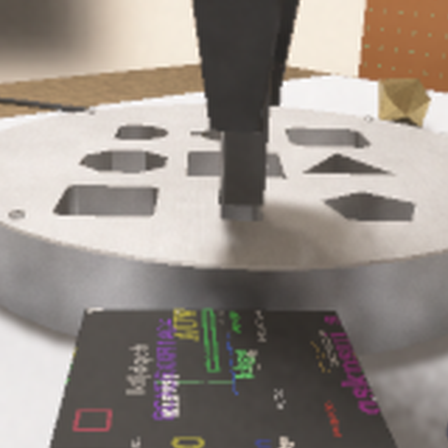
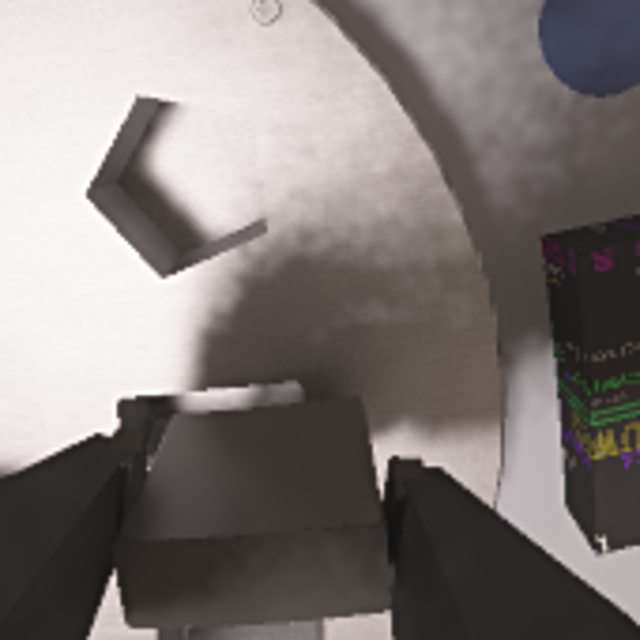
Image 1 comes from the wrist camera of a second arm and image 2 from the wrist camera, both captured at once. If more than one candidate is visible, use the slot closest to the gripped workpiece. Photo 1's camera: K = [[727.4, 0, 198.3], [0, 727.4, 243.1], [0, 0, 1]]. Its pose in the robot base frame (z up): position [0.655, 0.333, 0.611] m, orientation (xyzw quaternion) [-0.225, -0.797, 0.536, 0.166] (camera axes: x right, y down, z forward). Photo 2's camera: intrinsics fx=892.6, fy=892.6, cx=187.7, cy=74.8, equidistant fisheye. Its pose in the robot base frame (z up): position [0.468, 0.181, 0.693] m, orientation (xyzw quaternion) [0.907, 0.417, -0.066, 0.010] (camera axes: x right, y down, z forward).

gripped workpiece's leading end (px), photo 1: [240, 189]
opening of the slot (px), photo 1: [239, 203]
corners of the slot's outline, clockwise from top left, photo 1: [218, 188], [257, 189], [264, 221], [219, 220]
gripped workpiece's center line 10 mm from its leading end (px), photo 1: [241, 161]
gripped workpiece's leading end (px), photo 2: [270, 441]
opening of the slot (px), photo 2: [211, 426]
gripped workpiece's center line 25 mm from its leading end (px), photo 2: [262, 497]
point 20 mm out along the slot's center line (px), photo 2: [199, 465]
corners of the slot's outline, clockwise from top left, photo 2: [114, 397], [301, 381], [309, 453], [125, 467]
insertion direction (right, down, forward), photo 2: [0.13, 0.04, 0.99]
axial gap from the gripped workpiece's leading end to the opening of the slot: 9.2 mm
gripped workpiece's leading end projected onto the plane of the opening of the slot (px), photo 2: [272, 424]
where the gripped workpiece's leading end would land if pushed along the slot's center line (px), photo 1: [239, 214]
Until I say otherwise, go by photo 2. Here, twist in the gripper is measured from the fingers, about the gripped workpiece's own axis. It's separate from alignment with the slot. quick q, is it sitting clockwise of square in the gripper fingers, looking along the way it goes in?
no
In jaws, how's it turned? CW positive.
-12°
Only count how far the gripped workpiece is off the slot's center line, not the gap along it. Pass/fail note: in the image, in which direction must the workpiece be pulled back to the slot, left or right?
Left
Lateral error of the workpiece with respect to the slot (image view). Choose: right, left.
Right
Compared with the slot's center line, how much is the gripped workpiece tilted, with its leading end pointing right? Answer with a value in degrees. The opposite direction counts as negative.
0
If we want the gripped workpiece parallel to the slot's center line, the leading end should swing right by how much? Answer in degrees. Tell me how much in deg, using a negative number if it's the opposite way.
0
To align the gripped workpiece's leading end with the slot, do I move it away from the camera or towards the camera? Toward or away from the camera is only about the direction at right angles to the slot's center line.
away
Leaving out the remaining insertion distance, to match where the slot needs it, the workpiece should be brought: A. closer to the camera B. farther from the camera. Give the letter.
B
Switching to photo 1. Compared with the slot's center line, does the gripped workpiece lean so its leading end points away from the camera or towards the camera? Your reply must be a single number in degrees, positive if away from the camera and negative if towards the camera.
0
